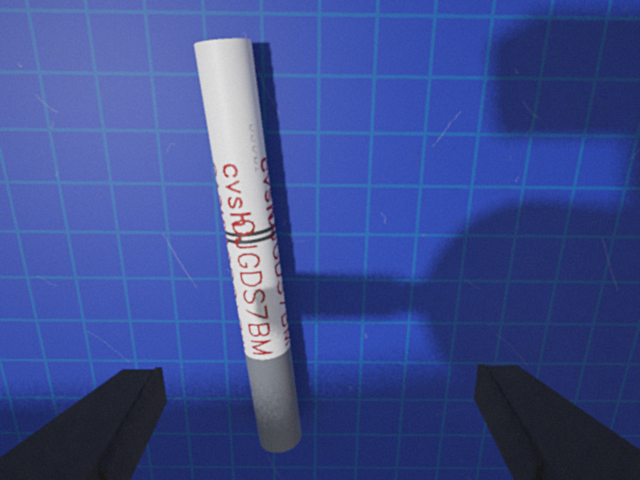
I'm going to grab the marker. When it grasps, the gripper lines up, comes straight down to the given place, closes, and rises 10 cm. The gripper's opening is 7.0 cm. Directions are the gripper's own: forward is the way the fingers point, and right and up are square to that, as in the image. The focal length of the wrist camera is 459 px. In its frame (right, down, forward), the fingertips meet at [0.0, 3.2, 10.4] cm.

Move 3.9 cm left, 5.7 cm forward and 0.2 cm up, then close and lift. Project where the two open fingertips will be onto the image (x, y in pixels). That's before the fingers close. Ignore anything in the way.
[103, 277] and [308, 275]

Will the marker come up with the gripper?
Yes.

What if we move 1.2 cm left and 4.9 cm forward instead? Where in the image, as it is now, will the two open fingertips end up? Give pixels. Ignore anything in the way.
[176, 291] and [391, 288]

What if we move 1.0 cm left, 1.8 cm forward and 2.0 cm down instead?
[157, 406] and [410, 403]

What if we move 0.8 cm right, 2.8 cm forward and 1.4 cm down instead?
[229, 365] and [467, 363]

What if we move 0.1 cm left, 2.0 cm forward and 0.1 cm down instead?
[186, 341] and [447, 339]

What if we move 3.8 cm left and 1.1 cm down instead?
[8, 426] and [307, 423]

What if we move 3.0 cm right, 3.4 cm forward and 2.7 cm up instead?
[298, 224] and [552, 222]
